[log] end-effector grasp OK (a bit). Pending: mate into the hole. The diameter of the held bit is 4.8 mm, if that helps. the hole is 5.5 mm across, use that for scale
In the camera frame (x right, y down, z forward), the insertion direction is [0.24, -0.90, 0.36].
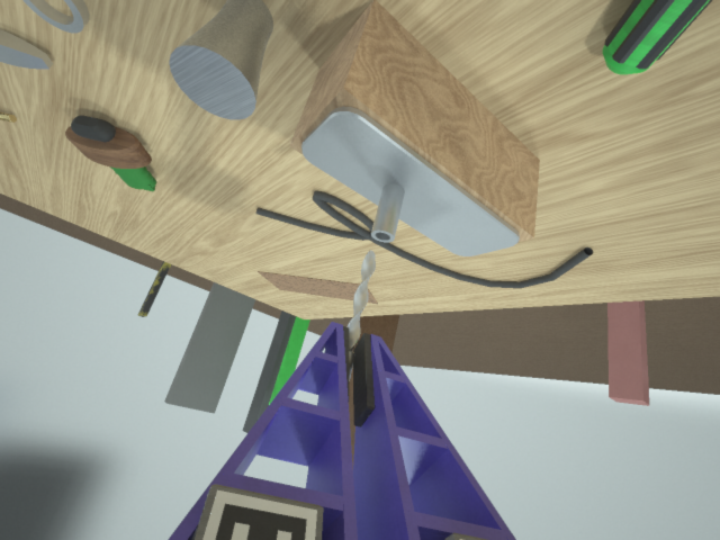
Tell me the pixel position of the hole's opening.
[382, 236]
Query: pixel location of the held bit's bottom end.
[371, 253]
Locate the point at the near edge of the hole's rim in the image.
[383, 232]
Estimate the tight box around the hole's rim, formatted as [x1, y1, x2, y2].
[375, 232, 390, 240]
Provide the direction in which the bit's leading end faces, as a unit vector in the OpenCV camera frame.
[0.23, -0.89, 0.39]
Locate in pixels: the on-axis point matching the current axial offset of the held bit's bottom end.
[378, 254]
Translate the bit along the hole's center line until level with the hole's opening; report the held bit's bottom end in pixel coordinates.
[376, 235]
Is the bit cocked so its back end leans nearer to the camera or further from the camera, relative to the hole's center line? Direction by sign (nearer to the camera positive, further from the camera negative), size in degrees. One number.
2
